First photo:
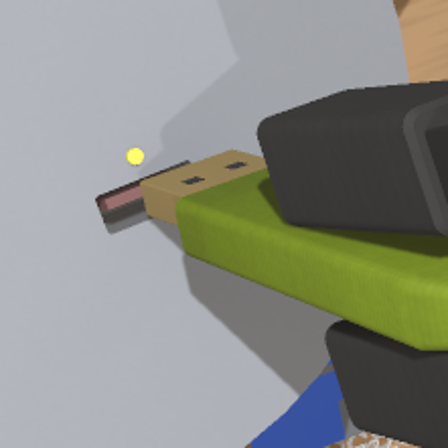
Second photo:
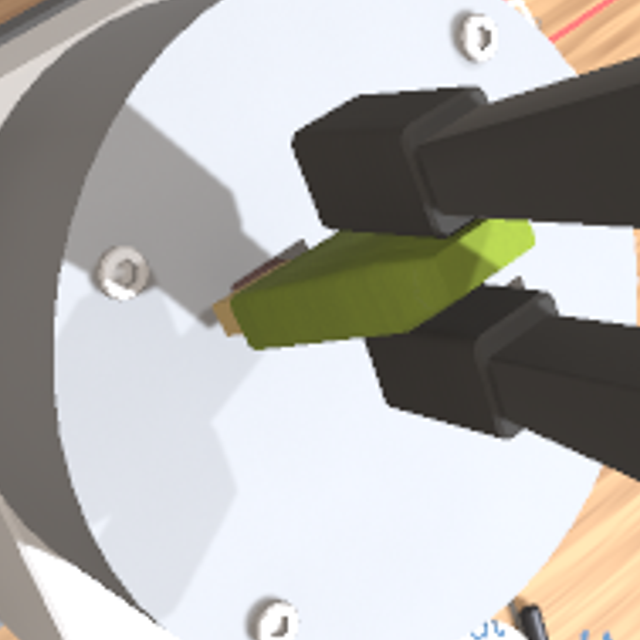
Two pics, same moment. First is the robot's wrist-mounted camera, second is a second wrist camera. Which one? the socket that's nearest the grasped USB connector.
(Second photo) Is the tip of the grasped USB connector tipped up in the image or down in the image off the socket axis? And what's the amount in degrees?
9° down

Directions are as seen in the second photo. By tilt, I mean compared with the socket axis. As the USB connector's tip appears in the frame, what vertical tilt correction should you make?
Tip tilted up

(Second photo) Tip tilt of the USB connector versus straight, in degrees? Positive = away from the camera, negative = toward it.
+6°

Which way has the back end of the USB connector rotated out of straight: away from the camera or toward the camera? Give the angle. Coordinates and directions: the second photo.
Toward the camera, 6°

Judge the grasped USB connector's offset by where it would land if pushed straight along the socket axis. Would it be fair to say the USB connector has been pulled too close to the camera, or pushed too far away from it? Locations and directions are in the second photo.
pulled

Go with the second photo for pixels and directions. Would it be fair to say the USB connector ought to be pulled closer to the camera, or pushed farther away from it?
pushed
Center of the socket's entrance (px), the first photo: (149, 197)
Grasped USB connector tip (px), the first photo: (189, 182)
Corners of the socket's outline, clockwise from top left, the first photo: (94, 197), (190, 158), (204, 197), (109, 235)
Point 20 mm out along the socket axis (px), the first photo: (246, 201)
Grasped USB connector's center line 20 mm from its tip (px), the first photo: (302, 217)
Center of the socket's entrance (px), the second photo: (274, 278)
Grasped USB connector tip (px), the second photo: (255, 299)
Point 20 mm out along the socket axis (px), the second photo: (361, 290)
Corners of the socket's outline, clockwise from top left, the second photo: (229, 286), (303, 236), (318, 271), (244, 321)
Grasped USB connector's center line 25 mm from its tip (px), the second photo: (350, 279)
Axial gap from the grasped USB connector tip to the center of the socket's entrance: 1.6 mm
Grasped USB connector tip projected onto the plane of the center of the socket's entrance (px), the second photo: (249, 297)
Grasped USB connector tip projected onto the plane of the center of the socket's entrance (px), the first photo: (182, 181)
